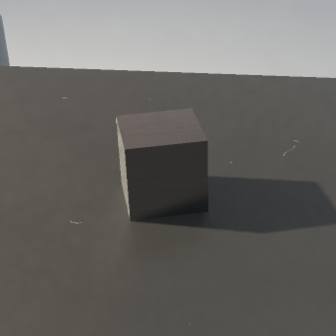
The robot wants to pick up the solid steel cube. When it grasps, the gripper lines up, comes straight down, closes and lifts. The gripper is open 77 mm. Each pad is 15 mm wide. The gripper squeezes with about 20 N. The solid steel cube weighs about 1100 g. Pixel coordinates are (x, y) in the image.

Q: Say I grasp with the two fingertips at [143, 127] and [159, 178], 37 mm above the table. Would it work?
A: Yes.
